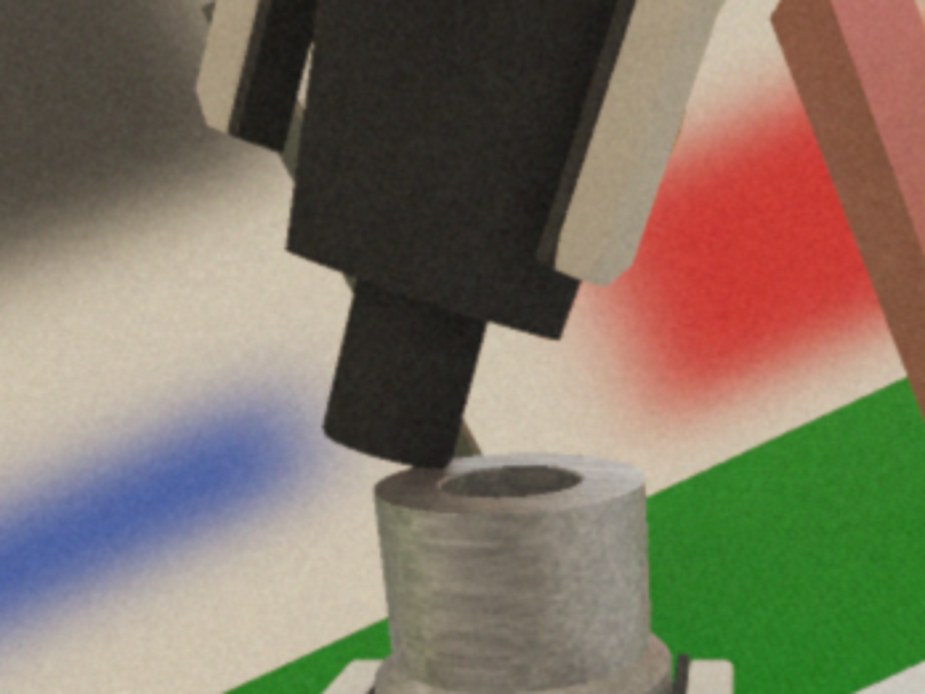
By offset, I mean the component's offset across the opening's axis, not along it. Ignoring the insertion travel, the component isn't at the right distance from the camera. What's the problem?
It's too far from the camera.
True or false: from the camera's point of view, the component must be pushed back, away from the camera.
False
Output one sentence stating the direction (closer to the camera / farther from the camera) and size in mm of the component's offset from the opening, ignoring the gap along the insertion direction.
The component is 5.8 mm farther from the camera.
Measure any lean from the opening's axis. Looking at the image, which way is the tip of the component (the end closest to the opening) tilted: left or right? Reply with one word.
left
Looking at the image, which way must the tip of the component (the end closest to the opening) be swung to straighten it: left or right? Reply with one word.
right
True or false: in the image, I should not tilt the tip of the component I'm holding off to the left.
True
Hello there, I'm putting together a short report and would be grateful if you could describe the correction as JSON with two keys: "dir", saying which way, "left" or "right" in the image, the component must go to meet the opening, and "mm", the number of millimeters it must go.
{"dir": "right", "mm": 8.5}
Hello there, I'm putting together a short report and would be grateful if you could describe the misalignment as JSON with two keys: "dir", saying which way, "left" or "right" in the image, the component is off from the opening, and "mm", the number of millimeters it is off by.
{"dir": "left", "mm": 8.5}
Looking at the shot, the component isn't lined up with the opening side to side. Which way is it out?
Left
